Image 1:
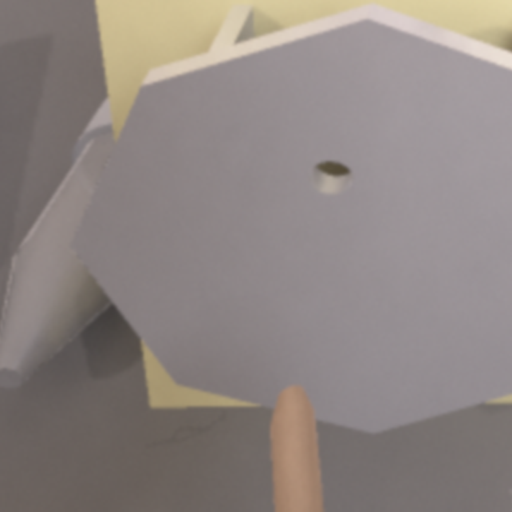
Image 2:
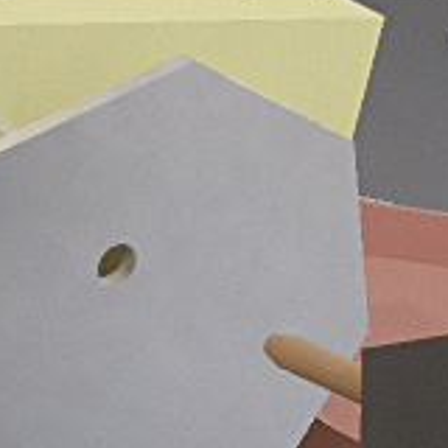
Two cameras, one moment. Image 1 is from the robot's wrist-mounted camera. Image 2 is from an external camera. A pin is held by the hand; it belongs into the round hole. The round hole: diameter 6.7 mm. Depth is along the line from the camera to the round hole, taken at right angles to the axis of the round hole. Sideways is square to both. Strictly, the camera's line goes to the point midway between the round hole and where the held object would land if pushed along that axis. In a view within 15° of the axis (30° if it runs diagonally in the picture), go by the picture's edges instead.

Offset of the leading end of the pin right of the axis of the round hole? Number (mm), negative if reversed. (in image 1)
3.1
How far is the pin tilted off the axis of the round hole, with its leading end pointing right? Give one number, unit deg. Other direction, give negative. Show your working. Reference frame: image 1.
Leading end at (290, 394)
10 mm back along its center line: (297, 484)
If it were straight, that would be at (263, 492)
The difference has a component of 31.5 px right
At about 9.12 px/mm, that's 31.5 / 9.12 = 3.5 mm
Its back end leans asin(3.5 / 10) = 20° that way, so its leading end points left
=> -20
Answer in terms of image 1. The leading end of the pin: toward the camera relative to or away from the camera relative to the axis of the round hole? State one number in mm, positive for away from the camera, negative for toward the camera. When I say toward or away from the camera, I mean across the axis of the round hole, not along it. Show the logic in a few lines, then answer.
Image 1: leading end at (290, 394), round hole at (330, 177)
Image 2: leading end at (269, 343), round hole at (116, 265)
Let g be the gap along the axis, d the offset away from image 1's camera, and s the offset to the right in image 1
s ≈ 3.1 mm
In image 1 it looks 22.8 mm out along the axis: 0.77 g + 0.64 d - 0.01 s = 22.8
In image 2 it looks -4.1 mm across the axis (down is positive): 0.94 d - 0.34 s = -4.1
Solving: g = 32.3 mm, d = -3.2 mm
=> -3.2
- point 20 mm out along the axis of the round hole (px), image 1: (290, 307)
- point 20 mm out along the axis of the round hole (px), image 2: (192, 323)
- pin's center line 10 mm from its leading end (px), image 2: (332, 371)
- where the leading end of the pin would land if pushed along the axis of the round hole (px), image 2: (142, 248)
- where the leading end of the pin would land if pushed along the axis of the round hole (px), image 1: (355, 166)
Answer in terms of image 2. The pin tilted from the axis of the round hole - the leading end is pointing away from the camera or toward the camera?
toward
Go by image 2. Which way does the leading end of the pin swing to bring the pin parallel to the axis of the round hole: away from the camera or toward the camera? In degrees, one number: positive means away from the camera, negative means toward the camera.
18
